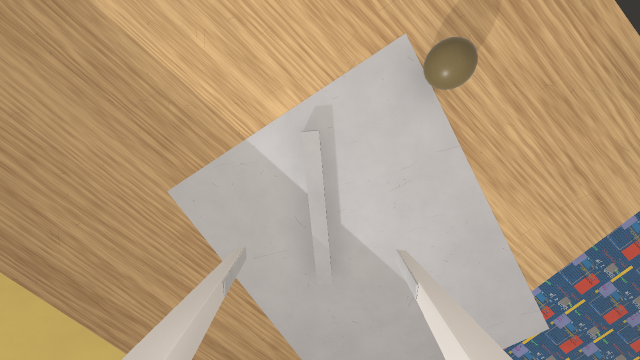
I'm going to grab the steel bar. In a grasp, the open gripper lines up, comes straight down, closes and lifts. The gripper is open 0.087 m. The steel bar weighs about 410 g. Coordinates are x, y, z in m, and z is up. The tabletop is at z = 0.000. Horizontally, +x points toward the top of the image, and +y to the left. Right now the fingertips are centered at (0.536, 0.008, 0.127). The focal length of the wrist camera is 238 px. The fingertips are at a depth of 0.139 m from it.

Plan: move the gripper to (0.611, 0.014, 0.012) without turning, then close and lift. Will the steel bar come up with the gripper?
No.

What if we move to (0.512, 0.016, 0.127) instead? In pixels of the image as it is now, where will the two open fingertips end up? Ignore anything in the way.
(235, 288) and (379, 290)

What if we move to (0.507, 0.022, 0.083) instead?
(248, 255) and (358, 257)

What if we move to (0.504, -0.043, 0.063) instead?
(329, 247) and (429, 249)

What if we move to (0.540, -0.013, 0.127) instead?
(281, 247) and (432, 250)
